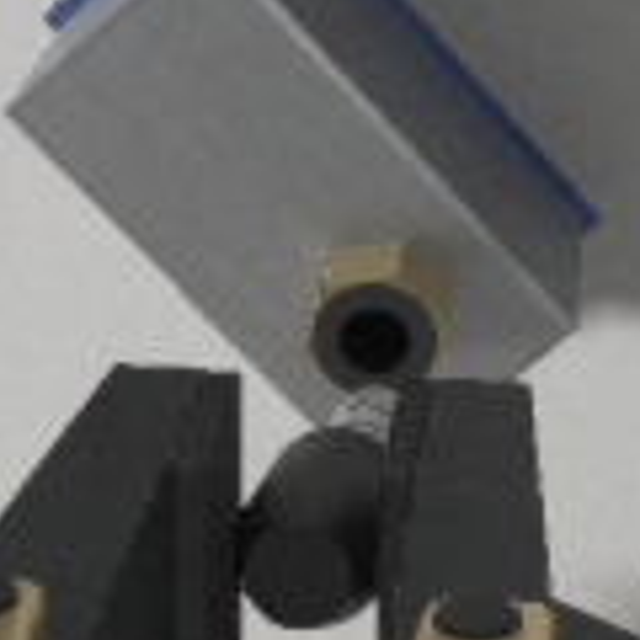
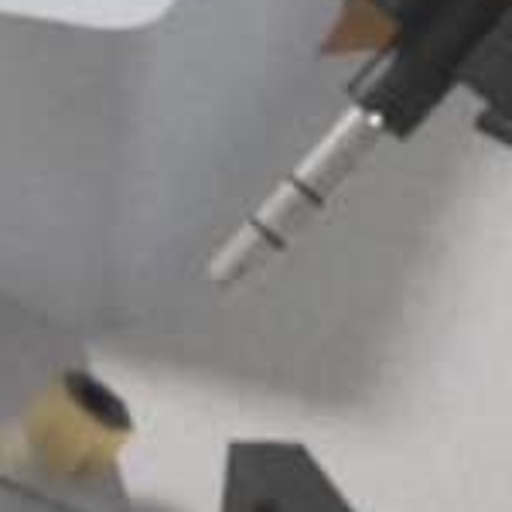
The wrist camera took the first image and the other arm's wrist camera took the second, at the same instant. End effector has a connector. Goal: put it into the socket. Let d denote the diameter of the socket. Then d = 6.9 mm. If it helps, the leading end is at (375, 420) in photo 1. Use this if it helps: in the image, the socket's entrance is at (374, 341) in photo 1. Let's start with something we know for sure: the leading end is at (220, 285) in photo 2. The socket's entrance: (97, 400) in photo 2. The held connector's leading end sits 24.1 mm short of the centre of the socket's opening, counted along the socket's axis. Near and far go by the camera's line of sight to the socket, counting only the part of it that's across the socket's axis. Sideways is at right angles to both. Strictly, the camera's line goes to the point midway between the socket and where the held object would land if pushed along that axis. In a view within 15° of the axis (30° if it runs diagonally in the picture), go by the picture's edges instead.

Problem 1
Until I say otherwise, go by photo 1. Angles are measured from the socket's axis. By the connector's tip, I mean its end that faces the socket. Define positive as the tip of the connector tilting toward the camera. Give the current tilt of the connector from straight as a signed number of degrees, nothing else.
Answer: -14
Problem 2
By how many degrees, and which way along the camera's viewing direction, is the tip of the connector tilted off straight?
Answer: 14° away from the camera
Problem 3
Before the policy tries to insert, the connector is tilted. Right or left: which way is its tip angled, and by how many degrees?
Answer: Right, 3 degrees
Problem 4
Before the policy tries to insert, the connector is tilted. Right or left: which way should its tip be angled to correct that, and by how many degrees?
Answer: Left, 3 degrees
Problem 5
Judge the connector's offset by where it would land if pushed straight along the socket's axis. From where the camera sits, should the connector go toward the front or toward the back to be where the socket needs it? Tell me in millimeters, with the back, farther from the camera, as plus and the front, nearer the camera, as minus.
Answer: +3 mm
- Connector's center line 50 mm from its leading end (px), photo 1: (304, 565)
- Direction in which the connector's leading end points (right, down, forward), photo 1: [0.01, -0.22, 0.98]
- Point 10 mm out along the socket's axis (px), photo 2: (139, 351)
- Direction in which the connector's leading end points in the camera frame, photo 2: [-0.64, 0.72, 0.27]
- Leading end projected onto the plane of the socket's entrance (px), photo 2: (115, 406)
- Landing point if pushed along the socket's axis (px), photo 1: (396, 312)
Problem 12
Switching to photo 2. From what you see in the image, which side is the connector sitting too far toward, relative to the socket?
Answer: The right
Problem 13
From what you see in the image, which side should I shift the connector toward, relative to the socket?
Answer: The left
